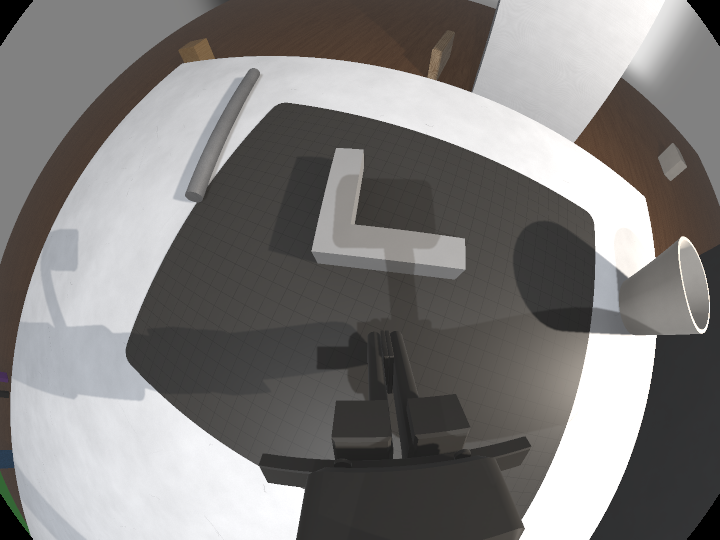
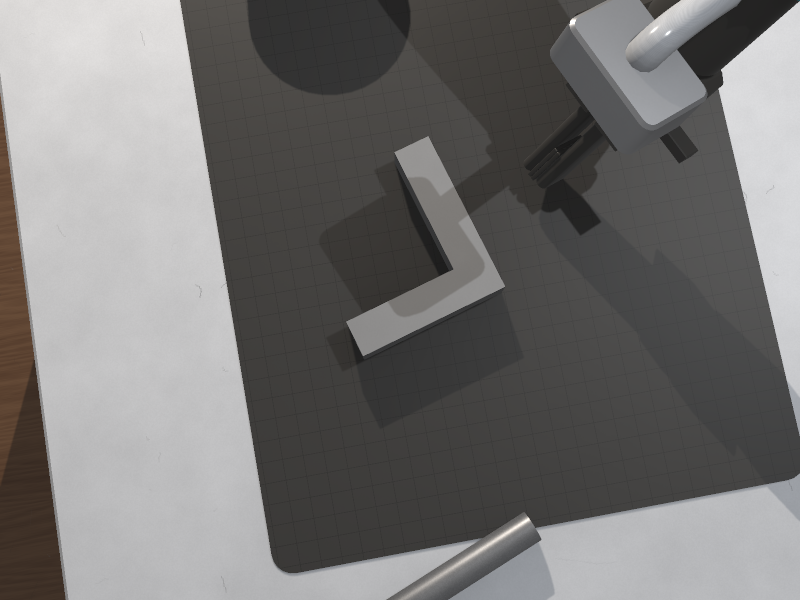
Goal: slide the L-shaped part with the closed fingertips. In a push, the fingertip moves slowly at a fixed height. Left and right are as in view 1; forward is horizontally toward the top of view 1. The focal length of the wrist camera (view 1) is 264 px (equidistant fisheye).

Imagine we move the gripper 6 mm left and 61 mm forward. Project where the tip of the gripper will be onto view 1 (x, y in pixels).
(372, 245)

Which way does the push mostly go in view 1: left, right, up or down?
up

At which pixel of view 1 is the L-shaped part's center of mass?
(369, 224)

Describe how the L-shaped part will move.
It slides along with almost no turn.
